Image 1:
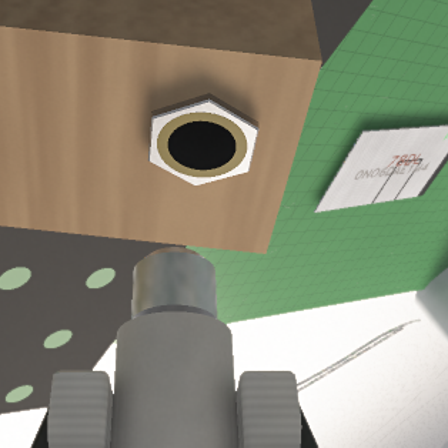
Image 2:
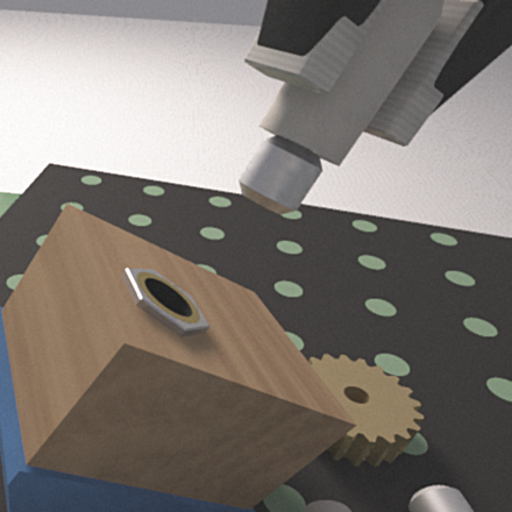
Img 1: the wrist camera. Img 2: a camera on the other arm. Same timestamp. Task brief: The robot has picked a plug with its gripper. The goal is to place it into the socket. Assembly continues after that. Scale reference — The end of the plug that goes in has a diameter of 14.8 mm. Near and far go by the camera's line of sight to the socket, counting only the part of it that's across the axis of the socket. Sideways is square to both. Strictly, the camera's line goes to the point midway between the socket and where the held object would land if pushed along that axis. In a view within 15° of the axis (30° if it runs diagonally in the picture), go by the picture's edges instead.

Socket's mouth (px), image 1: (201, 146)
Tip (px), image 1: (174, 261)
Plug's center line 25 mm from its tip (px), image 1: (174, 405)
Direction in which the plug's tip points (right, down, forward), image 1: [0.00, -0.74, 0.68]
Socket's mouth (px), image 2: (168, 297)
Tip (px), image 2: (261, 203)
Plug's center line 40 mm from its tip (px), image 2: (378, 19)
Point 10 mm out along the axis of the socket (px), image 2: (193, 266)
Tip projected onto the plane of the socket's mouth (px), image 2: (180, 301)
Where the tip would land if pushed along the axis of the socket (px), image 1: (183, 145)

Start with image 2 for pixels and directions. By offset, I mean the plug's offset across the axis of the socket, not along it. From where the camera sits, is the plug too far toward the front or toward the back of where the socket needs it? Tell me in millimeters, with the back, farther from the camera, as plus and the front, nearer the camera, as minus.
+2.8 mm

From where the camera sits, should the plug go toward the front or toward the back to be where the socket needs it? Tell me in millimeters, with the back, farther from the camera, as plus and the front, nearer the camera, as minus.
-2.8 mm

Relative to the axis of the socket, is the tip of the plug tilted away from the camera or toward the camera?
Toward

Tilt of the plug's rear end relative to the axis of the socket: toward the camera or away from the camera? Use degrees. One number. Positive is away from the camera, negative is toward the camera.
3

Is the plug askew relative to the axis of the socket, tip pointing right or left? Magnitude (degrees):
Right, 8°
